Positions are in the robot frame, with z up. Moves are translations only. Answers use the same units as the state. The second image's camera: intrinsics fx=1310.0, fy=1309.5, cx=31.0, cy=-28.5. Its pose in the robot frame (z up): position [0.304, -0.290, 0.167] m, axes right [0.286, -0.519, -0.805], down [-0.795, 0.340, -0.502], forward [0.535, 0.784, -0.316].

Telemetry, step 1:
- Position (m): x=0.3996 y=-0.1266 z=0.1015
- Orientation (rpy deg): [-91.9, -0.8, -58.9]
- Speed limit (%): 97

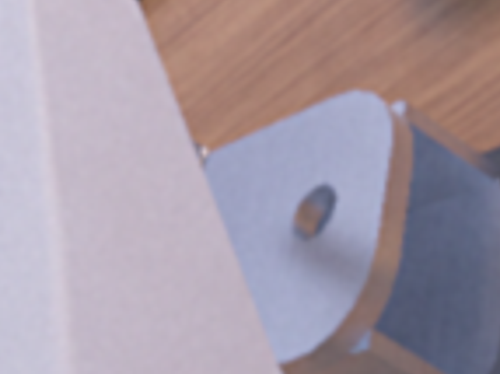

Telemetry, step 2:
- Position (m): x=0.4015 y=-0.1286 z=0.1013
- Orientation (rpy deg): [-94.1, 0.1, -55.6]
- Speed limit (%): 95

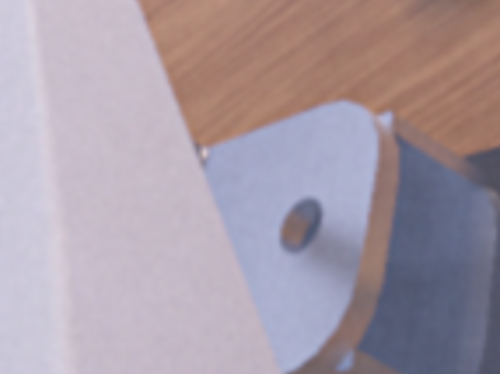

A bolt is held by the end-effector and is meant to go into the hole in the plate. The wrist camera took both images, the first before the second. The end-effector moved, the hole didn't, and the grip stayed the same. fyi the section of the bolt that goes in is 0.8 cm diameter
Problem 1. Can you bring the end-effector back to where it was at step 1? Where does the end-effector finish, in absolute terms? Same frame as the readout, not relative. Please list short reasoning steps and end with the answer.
Now at x=0.4015 y=-0.1286 z=0.1013
Move by x=-0.0019 y=0.0020 z=0.0002
x: 0.4015 - 0.0019 = 0.3996
y: -0.1286 + 0.0020 = -0.1266
z: 0.1013 + 0.0002 = 0.1015
Answer: x=0.3996 y=-0.1266 z=0.1015
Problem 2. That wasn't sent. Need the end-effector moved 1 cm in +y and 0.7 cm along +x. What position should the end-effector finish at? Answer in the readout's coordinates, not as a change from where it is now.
x=0.4085 y=-0.1186 z=0.1013
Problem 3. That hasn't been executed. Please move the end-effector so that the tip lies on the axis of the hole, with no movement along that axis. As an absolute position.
x=0.3947 y=-0.1425 z=0.1013
